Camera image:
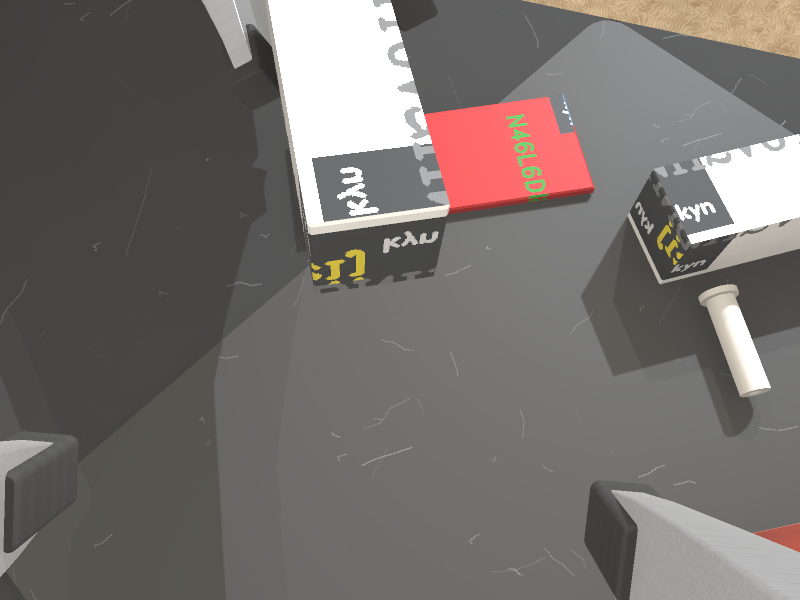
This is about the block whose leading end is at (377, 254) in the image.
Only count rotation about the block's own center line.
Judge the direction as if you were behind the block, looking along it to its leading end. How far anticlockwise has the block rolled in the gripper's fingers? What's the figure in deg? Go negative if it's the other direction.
+26

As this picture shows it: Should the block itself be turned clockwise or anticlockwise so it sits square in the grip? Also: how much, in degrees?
26° anticlockwise

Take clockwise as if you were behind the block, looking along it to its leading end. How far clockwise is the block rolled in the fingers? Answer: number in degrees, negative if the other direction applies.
-26
